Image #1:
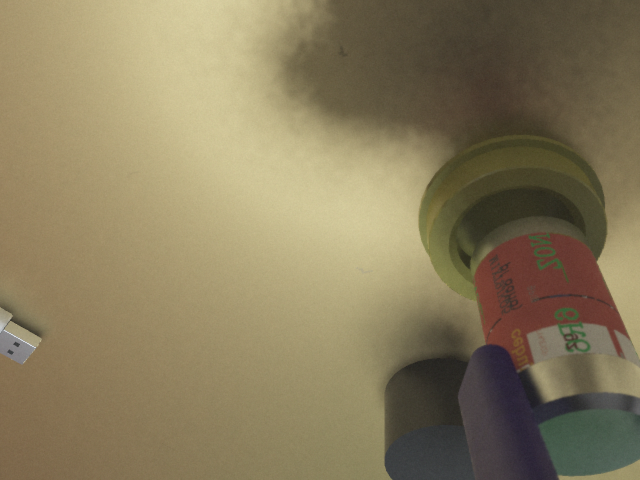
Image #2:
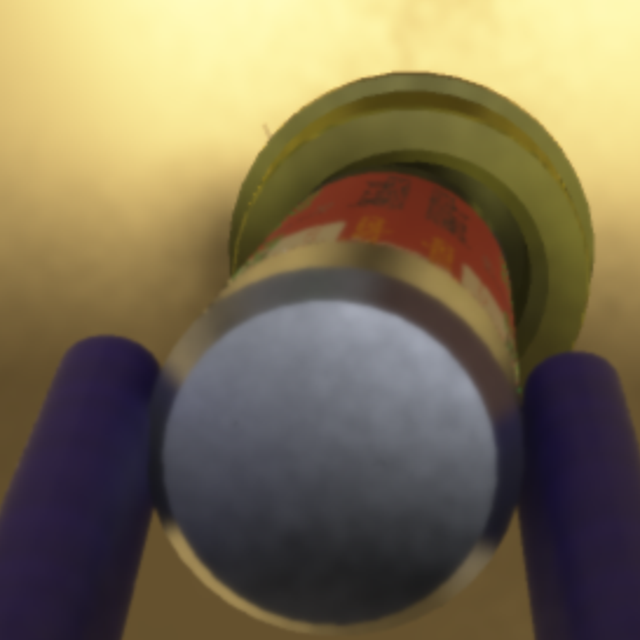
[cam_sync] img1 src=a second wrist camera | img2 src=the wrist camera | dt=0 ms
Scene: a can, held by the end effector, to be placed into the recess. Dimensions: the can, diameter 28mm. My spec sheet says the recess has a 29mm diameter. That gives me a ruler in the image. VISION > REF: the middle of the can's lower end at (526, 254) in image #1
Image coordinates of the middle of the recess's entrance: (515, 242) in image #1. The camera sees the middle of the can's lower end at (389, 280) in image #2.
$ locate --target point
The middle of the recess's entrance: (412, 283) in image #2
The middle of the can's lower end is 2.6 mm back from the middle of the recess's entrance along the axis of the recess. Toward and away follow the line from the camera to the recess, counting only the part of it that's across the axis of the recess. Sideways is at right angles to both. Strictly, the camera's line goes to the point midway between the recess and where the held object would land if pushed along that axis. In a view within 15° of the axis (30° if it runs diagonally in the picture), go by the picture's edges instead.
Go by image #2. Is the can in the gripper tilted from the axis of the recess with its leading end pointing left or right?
right
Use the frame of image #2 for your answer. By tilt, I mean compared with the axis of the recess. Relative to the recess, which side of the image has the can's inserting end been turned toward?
Right
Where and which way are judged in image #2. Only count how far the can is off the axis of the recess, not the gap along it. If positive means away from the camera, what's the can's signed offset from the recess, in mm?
-1.2 mm
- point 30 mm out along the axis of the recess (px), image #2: (411, 399)
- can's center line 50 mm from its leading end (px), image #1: (585, 440)
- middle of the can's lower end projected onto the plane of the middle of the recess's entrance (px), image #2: (390, 272)
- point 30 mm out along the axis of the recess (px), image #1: (540, 326)
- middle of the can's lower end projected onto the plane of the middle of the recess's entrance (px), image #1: (524, 248)
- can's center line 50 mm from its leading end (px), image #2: (330, 460)
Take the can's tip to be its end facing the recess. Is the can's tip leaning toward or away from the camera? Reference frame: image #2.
It's leaning away from the camera.
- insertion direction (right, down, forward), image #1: [0.09, -0.58, 0.81]
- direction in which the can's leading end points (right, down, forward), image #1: [0.04, -0.67, 0.74]
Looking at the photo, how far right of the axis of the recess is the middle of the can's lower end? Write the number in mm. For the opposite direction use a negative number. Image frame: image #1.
1.6
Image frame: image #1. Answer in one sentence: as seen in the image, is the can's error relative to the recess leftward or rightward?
Its error is rightward.
